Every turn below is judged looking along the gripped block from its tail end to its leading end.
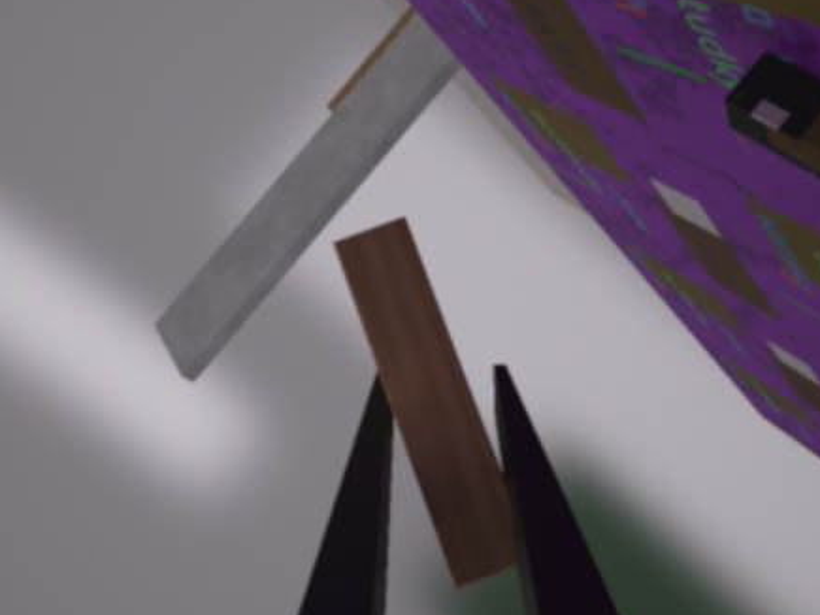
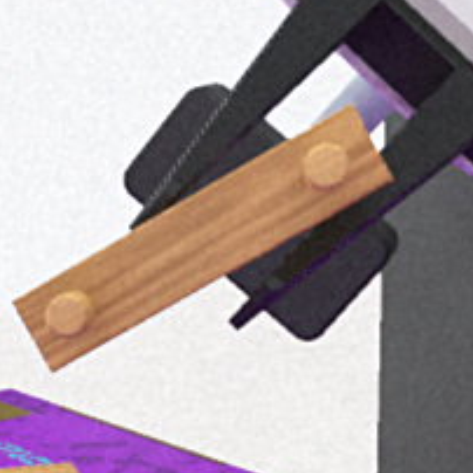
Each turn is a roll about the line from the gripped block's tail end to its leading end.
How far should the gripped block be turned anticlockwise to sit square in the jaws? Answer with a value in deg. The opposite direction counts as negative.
-17
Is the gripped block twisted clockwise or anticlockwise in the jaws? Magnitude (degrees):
anticlockwise, 17°
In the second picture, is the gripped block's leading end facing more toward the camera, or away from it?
toward
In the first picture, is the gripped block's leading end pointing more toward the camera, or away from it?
away
